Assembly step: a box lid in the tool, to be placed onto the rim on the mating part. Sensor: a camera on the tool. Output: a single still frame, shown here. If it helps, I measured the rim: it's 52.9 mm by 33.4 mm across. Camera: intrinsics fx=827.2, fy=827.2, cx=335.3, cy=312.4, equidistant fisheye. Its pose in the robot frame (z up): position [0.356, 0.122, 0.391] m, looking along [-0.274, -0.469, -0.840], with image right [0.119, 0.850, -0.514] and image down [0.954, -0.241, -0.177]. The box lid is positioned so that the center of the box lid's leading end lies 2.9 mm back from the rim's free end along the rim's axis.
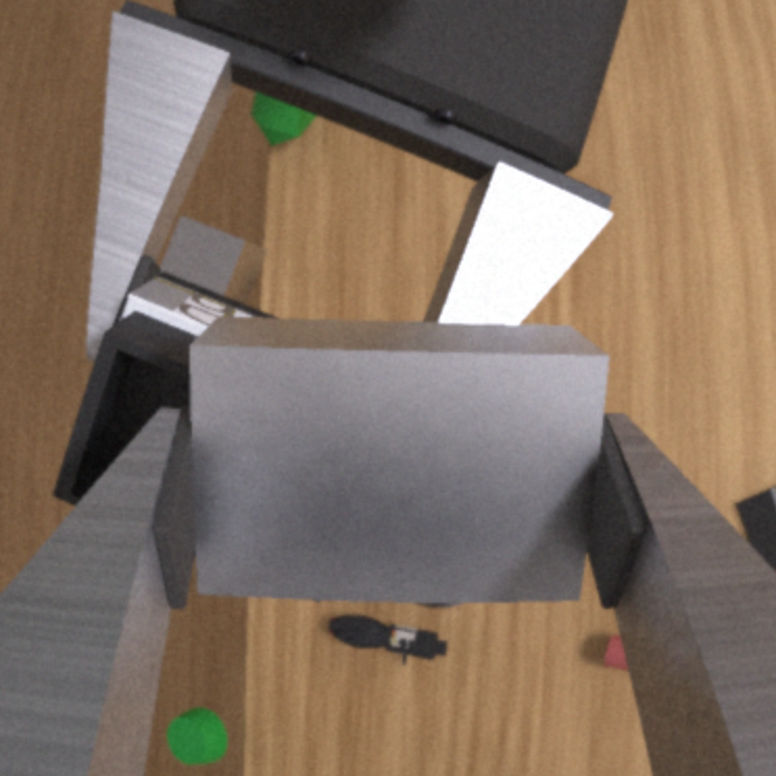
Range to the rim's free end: 14.6 cm
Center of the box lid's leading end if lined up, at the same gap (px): [211, 480]

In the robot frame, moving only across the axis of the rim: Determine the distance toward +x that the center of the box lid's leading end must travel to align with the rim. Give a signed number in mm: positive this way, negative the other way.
4.0

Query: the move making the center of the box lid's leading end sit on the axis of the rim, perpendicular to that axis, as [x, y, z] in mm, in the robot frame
[4.0, -29.0, 12.5]
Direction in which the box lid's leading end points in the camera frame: [0.03, -0.17, 0.98]

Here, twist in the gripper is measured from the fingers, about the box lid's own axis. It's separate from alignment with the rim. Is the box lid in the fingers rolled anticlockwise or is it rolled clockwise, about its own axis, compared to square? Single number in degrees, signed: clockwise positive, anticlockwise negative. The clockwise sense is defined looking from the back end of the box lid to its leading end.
0
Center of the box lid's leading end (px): [391, 433]

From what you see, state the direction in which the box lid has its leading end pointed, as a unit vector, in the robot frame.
[-0.43, -0.39, -0.81]

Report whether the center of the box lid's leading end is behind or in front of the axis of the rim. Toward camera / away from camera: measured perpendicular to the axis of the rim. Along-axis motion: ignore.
In front

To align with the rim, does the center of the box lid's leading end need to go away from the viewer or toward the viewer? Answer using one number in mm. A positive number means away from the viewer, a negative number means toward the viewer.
13.9
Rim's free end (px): [214, 474]

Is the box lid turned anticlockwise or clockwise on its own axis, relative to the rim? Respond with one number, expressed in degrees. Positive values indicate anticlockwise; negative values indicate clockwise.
21

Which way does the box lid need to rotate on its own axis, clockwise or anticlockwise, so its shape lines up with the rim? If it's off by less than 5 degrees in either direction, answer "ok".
Clockwise

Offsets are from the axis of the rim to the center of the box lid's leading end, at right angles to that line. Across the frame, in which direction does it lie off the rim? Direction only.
right

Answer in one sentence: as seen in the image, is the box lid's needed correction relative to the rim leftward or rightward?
Its needed correction is leftward.
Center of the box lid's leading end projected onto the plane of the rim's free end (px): [390, 428]
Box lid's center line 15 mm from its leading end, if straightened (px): [396, 465]
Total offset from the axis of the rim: 31.8 mm
